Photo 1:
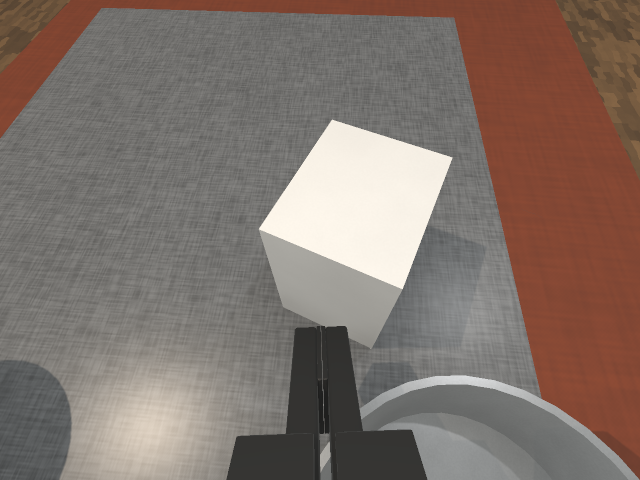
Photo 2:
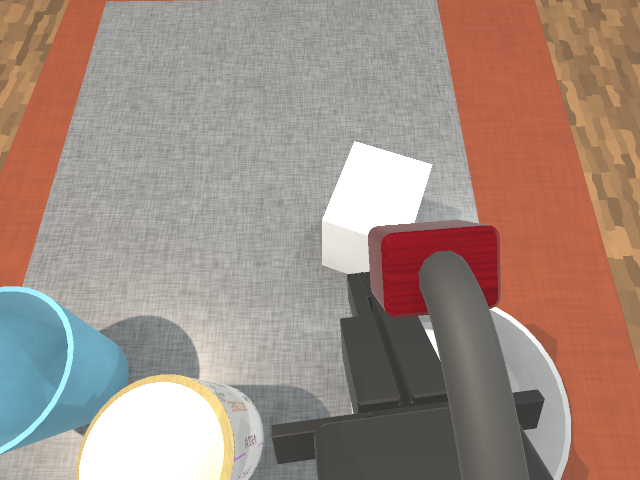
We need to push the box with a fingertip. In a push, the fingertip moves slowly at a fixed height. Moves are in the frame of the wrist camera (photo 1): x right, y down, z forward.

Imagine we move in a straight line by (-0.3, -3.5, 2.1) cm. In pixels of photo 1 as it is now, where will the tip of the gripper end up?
(314, 256)

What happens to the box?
It slides, and turns clockwise by about 10° (seen from above).

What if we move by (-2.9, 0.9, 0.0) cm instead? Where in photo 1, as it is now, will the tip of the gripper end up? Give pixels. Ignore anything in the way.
(245, 372)

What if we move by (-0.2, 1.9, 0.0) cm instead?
(316, 400)

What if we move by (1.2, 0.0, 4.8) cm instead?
(343, 320)

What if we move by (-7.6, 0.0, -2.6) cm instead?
(74, 378)

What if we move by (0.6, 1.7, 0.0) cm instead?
(336, 394)

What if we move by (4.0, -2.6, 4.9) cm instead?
(396, 271)

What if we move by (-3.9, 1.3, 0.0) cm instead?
(219, 382)

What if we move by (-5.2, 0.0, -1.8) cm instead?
(165, 368)
